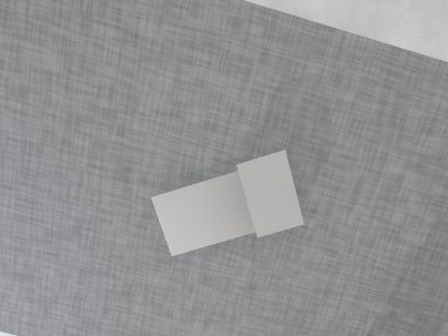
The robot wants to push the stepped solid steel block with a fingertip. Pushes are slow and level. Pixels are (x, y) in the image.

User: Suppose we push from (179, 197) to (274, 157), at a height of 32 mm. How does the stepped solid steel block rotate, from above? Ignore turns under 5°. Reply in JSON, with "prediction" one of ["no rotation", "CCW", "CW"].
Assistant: {"prediction": "CW"}
